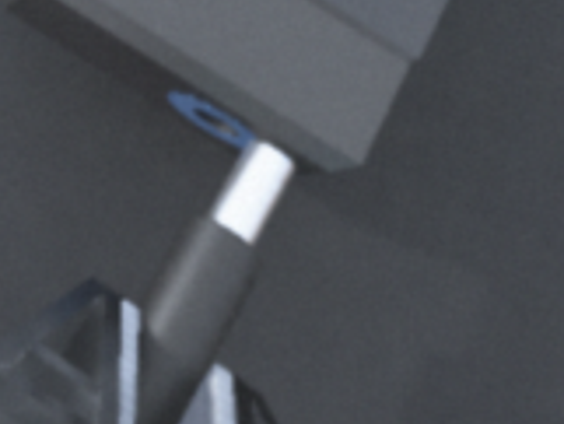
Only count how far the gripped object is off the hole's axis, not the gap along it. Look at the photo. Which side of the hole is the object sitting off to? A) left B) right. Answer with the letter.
B

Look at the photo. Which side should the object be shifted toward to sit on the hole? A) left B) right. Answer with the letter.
A

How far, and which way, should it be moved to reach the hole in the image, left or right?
6.8 mm left

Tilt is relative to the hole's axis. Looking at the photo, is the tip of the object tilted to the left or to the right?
To the right.

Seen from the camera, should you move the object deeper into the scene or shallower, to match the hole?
Deeper

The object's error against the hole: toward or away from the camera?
Toward
